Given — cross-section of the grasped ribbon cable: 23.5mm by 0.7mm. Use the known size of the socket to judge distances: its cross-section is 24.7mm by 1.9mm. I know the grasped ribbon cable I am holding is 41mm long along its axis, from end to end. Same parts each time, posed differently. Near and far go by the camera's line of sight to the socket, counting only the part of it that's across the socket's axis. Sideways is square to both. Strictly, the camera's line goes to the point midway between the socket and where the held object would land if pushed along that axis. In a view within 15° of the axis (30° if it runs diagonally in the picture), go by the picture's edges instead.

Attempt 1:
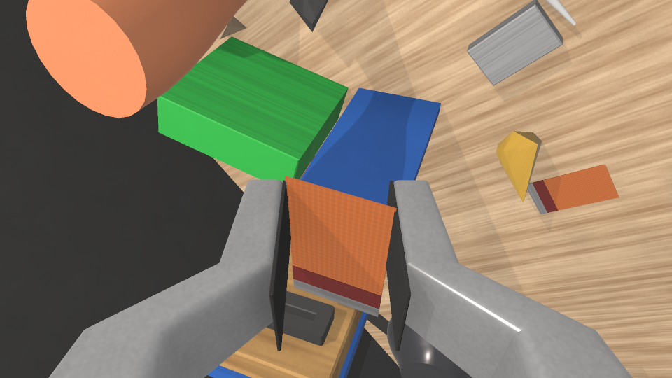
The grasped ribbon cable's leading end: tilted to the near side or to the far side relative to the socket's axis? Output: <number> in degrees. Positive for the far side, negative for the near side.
4

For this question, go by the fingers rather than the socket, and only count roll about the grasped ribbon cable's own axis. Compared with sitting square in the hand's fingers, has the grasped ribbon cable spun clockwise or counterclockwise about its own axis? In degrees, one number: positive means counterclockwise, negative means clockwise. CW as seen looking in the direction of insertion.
-22

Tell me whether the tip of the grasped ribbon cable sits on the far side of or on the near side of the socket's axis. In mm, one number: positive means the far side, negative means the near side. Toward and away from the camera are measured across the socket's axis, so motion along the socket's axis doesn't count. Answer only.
-7.6

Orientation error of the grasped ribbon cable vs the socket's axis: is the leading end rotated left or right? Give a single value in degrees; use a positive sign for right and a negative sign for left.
0
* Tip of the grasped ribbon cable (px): [335, 300]
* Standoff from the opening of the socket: 10.3 mm

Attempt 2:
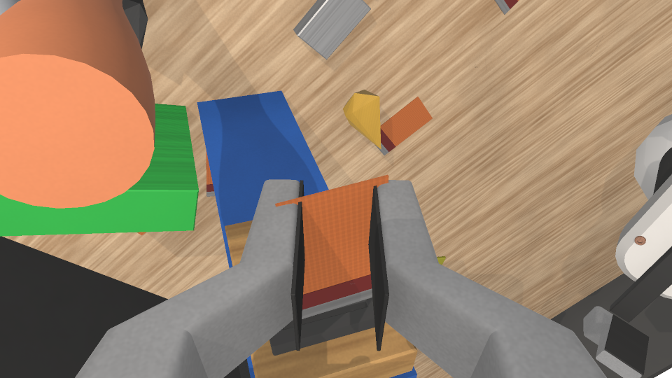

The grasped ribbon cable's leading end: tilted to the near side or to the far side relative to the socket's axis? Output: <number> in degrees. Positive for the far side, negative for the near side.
1

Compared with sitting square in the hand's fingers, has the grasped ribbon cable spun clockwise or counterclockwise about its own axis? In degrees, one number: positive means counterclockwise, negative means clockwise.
18

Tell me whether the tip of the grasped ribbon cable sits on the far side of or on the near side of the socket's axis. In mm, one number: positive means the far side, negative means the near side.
-3.9

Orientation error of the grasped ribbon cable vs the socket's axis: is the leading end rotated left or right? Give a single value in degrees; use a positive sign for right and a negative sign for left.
4
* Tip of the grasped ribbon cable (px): [341, 305]
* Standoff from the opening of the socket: 10.4 mm

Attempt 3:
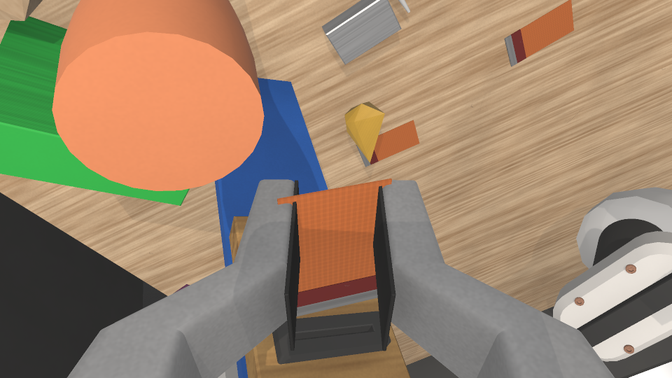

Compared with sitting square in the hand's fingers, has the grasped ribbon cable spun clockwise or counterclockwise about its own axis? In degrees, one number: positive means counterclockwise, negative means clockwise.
15

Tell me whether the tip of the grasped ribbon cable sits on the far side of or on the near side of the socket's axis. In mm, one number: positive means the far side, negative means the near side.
-3.4

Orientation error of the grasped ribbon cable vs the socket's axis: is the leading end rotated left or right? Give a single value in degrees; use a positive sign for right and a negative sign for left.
16
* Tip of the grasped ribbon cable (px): [334, 306]
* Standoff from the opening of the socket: 14.6 mm

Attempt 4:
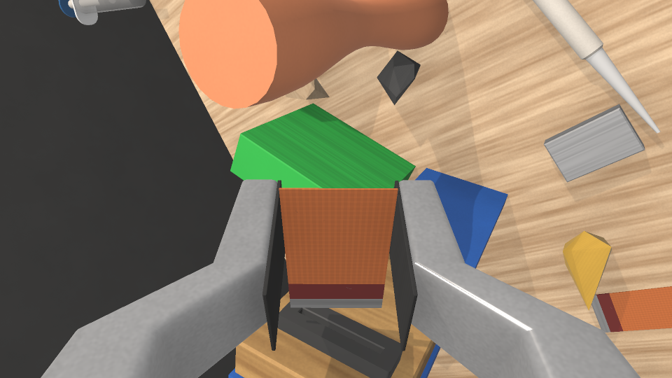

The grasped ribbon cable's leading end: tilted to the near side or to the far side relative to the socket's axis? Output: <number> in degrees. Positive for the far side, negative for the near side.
14

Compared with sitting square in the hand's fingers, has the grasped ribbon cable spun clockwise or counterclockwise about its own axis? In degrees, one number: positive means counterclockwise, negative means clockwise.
0

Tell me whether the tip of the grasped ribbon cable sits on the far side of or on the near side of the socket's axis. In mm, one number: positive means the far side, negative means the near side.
0.3

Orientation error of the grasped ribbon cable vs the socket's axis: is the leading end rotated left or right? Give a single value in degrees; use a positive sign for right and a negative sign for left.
5
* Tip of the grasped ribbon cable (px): [336, 306]
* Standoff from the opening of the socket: 7.3 mm

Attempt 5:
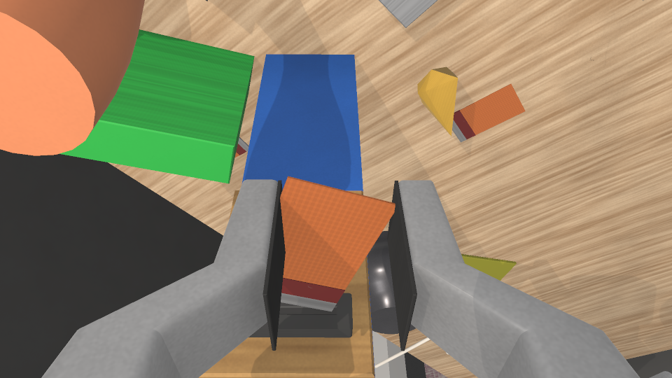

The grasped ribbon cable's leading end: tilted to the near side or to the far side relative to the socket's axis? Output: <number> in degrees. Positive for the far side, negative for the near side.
-1

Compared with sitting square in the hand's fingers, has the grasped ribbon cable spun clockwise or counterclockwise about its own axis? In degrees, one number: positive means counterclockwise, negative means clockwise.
1

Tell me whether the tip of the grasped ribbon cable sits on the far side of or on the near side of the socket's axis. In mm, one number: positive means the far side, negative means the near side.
-0.2

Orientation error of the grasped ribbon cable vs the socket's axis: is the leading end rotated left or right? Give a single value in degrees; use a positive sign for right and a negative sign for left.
-20
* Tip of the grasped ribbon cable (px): [288, 302]
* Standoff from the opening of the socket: 4.5 mm

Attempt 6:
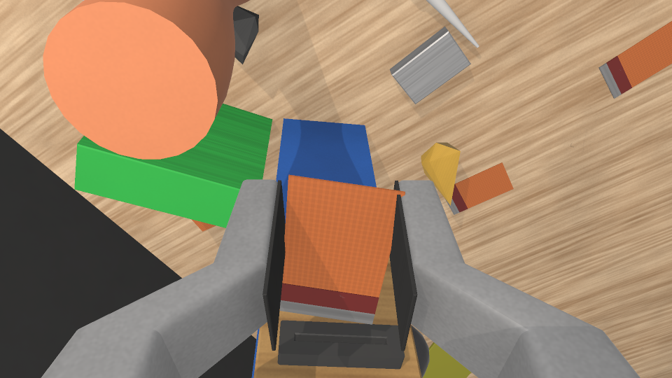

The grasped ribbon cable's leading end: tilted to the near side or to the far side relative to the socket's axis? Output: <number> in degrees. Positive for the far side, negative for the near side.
-1

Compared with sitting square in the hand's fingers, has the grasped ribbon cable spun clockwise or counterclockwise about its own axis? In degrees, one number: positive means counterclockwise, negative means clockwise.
-6

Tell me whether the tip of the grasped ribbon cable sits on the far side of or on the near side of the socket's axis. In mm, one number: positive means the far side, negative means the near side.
-1.8
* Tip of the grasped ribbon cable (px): [326, 316]
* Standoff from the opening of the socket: 10.1 mm

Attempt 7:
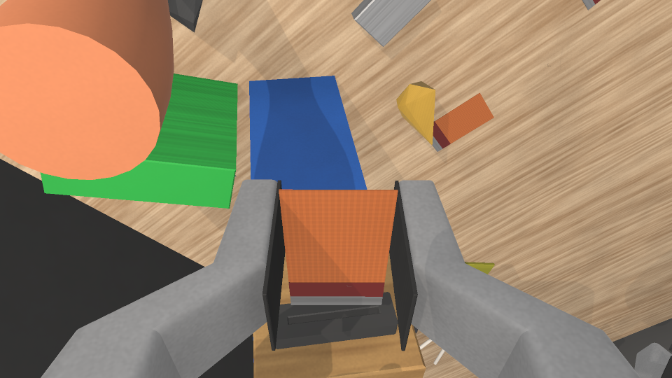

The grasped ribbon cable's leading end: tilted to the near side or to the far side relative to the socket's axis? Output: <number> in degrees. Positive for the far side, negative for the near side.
0

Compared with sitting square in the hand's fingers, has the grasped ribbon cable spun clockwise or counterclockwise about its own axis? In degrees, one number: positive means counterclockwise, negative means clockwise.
0

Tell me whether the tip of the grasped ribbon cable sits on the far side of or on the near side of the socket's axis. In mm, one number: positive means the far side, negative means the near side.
-0.3

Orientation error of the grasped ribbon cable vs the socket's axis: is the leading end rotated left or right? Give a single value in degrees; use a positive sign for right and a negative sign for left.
0
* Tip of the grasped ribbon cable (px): [336, 303]
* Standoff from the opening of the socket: 6.0 mm

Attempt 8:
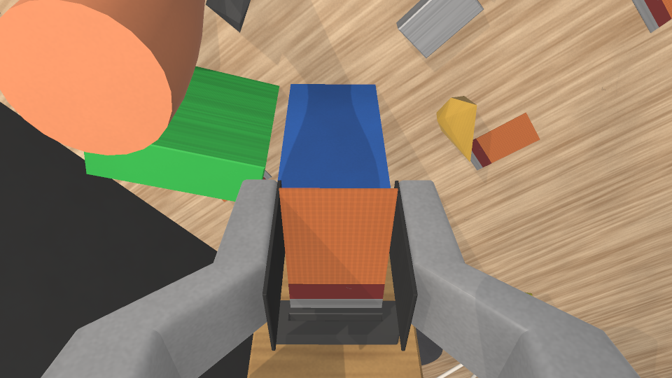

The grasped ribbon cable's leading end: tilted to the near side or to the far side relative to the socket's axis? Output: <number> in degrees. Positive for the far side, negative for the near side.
0

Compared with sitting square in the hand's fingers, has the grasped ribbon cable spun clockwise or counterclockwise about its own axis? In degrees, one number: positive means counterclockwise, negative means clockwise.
0

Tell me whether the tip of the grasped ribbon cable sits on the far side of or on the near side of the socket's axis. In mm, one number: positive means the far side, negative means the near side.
0.0

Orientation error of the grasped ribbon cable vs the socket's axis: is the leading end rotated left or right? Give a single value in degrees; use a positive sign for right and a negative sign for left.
0
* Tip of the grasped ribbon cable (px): [336, 306]
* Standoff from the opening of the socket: 4.8 mm
